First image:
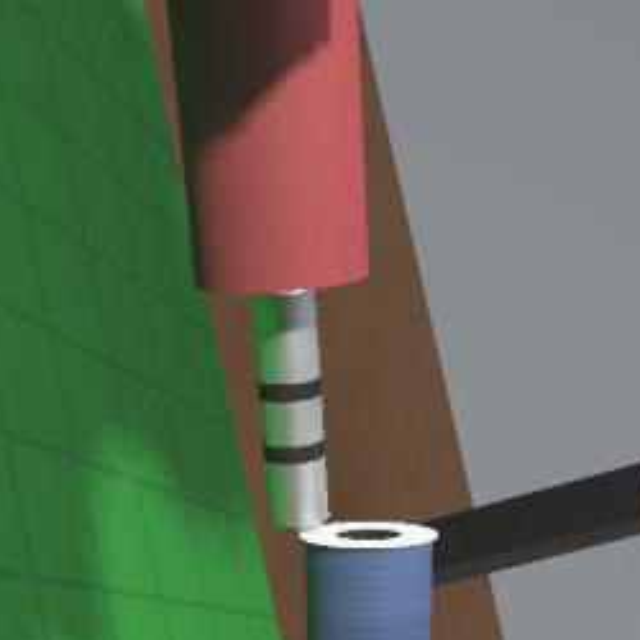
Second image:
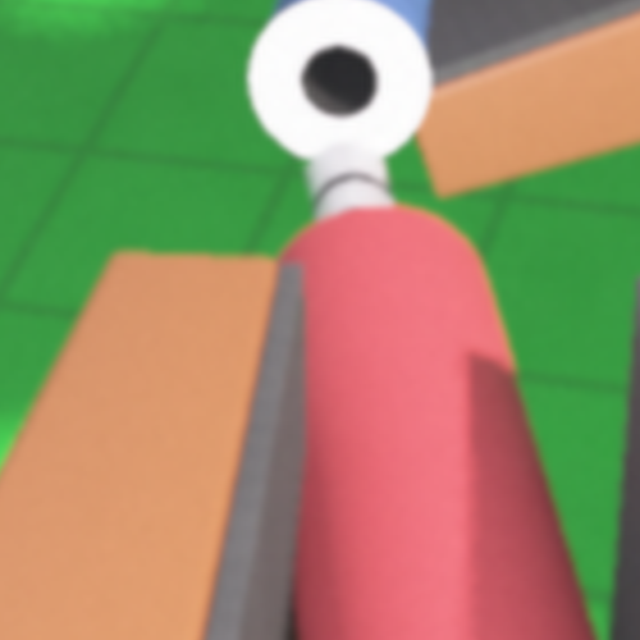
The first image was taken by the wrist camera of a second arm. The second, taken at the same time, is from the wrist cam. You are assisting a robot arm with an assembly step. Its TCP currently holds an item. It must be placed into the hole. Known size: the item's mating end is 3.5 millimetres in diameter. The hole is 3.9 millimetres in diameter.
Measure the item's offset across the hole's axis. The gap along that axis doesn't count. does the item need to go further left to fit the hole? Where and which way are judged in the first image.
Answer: no
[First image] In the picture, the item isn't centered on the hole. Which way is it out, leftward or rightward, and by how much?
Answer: Leftward, 4 mm
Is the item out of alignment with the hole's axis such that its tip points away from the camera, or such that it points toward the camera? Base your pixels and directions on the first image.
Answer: Away
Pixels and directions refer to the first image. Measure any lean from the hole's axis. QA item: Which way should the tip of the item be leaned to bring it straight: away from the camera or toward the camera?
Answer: The tip should be leaned 8° toward the camera.
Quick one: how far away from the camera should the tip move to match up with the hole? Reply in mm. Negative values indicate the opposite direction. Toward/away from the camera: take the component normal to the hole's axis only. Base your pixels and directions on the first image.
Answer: -1
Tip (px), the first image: [299, 525]
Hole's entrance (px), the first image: [368, 535]
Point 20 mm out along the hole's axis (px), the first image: [369, 163]
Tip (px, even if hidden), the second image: [344, 168]
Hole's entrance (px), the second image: [339, 81]
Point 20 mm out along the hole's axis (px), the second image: [304, 281]
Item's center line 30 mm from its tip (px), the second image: [420, 522]
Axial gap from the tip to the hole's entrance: 0 mm
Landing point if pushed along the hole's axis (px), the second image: [345, 165]
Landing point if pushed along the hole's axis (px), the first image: [299, 531]
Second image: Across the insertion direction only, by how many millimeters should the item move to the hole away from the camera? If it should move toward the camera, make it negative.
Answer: -4 mm
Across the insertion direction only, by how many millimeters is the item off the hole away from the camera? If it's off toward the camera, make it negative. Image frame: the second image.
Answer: +4 mm
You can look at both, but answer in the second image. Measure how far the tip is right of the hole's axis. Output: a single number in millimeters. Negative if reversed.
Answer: 1
